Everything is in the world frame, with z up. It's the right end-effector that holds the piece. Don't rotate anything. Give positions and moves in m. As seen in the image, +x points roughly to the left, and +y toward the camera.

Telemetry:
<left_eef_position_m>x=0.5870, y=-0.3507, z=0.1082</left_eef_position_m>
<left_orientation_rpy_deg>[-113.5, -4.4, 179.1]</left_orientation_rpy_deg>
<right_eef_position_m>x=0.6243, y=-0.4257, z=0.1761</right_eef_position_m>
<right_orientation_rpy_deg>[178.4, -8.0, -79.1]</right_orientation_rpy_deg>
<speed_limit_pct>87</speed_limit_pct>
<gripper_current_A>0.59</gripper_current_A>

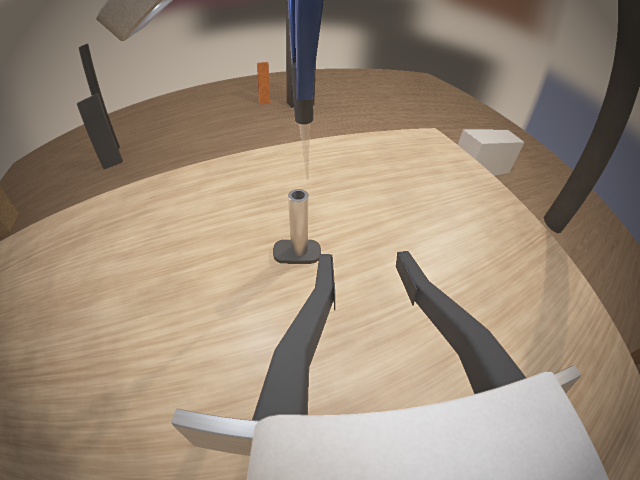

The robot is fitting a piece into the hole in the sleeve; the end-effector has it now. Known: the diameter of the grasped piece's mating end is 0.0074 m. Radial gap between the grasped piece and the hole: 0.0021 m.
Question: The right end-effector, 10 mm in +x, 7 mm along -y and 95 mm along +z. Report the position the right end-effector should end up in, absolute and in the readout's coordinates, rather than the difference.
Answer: x=0.6343, y=-0.4327, z=0.2711
